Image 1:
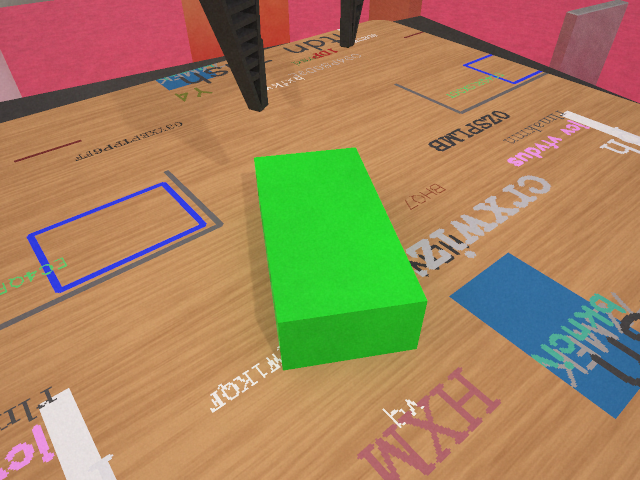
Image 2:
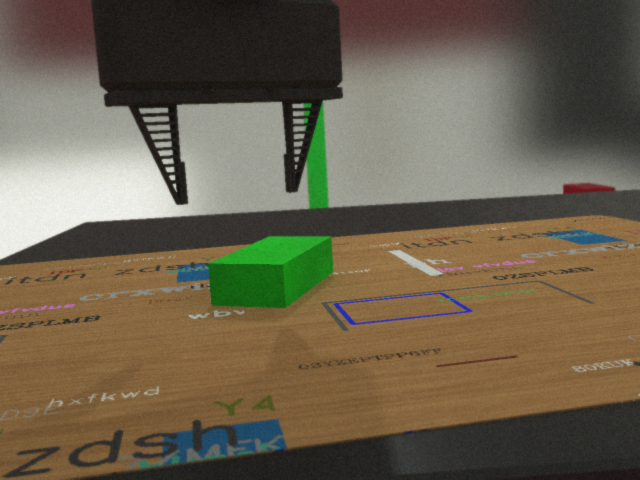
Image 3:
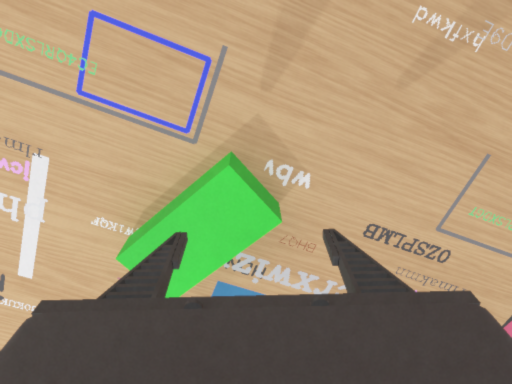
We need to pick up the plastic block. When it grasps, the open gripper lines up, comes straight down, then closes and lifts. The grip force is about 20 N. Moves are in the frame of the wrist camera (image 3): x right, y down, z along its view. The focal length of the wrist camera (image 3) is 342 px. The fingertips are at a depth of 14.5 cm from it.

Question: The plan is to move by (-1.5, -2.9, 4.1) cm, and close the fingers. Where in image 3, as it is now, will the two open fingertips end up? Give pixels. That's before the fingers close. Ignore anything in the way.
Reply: (175, 173) and (280, 170)

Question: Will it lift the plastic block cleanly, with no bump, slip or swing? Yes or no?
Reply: No

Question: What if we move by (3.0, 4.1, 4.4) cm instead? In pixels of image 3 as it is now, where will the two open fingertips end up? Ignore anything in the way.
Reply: (257, 299) and (360, 296)

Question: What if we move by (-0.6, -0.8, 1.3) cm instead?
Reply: (179, 214) and (303, 211)
